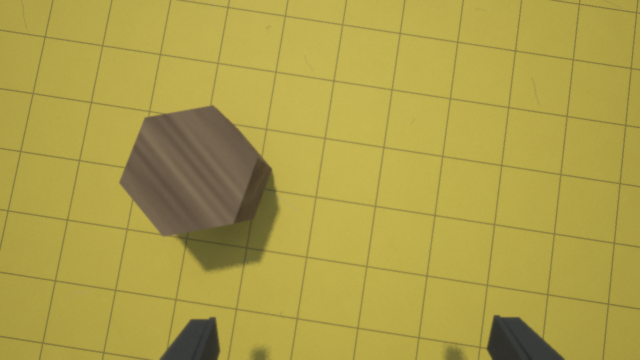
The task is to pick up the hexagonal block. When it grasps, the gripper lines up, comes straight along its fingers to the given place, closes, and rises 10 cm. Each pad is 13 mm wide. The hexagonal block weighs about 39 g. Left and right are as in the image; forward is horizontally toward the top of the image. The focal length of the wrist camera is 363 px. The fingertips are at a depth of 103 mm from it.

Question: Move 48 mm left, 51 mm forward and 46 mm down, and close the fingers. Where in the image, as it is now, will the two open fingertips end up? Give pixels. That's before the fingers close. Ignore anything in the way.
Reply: (135, 169) and (319, 168)

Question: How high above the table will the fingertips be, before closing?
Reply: 17 mm

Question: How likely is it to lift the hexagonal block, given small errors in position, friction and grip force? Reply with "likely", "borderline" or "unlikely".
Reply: likely
